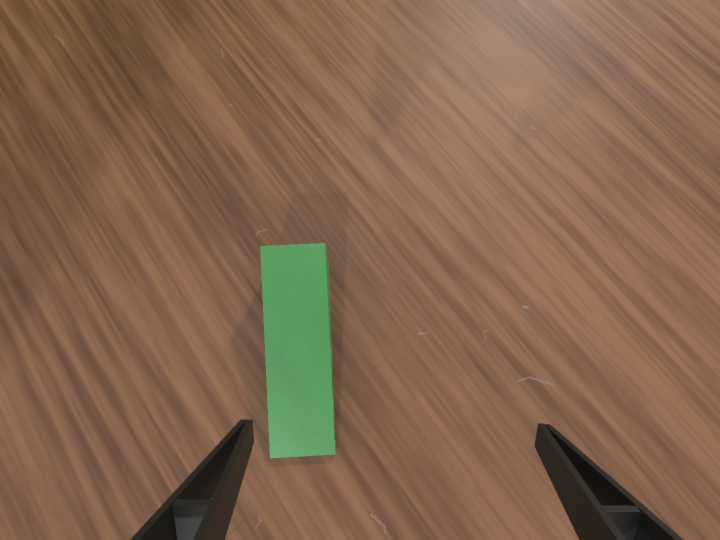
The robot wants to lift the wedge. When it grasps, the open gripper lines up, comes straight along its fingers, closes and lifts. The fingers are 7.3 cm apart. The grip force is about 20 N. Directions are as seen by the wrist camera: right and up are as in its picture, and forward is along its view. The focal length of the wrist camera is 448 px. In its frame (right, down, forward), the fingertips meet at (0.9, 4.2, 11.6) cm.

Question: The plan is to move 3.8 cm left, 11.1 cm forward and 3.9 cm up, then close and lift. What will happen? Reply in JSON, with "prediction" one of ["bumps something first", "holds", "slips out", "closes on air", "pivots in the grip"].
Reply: {"prediction": "holds"}

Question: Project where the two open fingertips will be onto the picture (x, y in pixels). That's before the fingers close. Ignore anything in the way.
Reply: (229, 273) and (373, 276)

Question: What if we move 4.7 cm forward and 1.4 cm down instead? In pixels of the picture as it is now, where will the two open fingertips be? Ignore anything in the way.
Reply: (284, 422) and (485, 425)

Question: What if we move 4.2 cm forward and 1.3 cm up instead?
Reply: (281, 352) and (489, 355)
